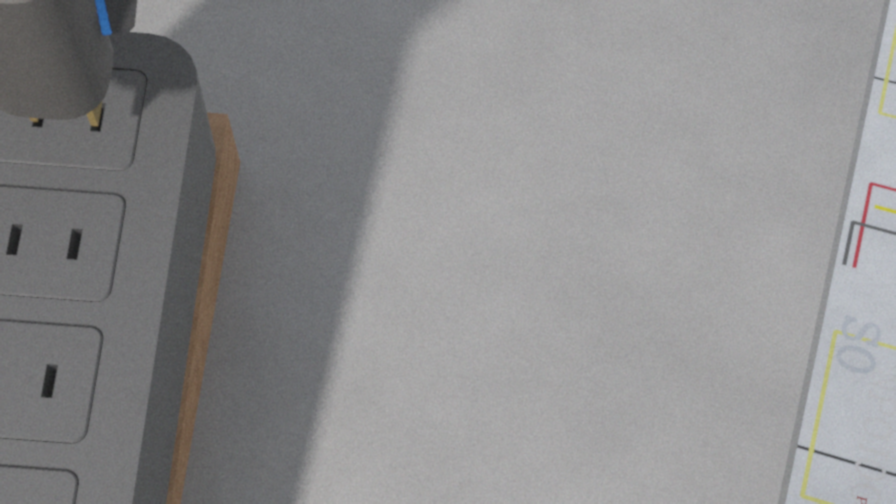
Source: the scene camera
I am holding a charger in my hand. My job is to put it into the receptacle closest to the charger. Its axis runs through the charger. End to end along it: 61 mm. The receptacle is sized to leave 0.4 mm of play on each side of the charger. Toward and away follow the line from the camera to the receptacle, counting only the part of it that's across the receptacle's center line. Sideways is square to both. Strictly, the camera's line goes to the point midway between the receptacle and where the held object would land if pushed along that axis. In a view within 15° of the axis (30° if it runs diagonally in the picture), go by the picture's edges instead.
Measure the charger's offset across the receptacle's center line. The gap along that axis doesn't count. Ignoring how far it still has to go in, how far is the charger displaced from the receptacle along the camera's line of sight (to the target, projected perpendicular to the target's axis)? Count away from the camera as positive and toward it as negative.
-5 mm

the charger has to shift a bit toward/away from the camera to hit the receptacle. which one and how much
away, 5 mm

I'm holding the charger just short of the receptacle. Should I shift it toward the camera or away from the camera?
I should shift it away from the camera.
